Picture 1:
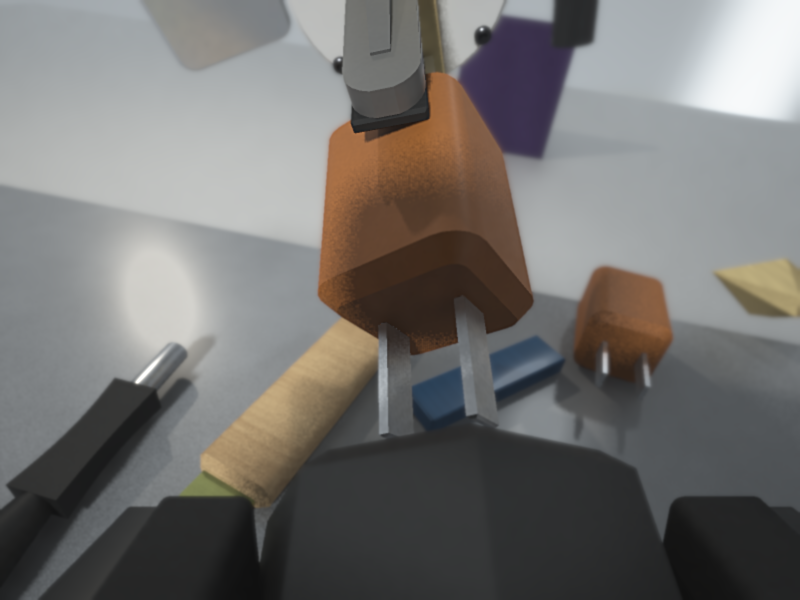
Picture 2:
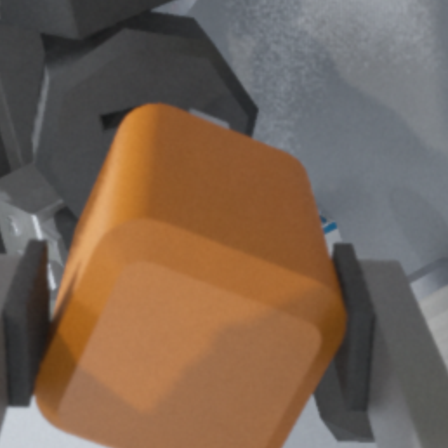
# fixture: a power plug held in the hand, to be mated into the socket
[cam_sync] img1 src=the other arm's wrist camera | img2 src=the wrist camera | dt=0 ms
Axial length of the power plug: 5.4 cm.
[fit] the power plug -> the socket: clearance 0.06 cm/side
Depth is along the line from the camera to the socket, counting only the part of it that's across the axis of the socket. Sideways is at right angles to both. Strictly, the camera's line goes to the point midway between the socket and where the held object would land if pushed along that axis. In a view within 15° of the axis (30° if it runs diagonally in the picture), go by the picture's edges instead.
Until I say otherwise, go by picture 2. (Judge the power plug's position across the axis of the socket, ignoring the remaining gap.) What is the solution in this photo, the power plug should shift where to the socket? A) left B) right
A

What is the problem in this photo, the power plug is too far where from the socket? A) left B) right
B
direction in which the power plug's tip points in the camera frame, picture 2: [0.00, -0.30, 0.95]
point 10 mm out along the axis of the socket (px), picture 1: [458, 399]

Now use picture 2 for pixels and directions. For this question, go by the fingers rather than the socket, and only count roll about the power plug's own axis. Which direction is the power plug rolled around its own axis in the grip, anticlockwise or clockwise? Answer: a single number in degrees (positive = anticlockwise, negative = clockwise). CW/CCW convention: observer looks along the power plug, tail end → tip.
-22.4
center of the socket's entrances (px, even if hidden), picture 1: [466, 487]
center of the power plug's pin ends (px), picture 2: [191, 154]
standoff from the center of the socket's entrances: 0.0098 m
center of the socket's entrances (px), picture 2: [133, 153]
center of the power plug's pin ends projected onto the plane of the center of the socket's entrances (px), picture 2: [179, 131]
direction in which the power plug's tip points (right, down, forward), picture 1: [0.03, 0.86, -0.51]
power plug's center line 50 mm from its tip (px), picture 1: [418, 159]

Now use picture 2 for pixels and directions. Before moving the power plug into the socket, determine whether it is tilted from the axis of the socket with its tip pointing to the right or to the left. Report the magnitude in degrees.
right, 10.8°
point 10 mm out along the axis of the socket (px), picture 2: [142, 178]
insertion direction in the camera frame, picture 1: [0.00, 0.74, -0.67]

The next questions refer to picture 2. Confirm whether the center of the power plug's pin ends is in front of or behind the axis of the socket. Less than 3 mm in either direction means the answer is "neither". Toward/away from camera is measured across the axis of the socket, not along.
neither
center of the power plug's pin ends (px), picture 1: [438, 433]

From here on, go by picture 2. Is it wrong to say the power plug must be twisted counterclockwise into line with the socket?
No

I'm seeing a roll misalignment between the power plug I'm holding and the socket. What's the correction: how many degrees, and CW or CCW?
33.9° CCW
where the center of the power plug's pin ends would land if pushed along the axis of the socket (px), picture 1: [443, 513]
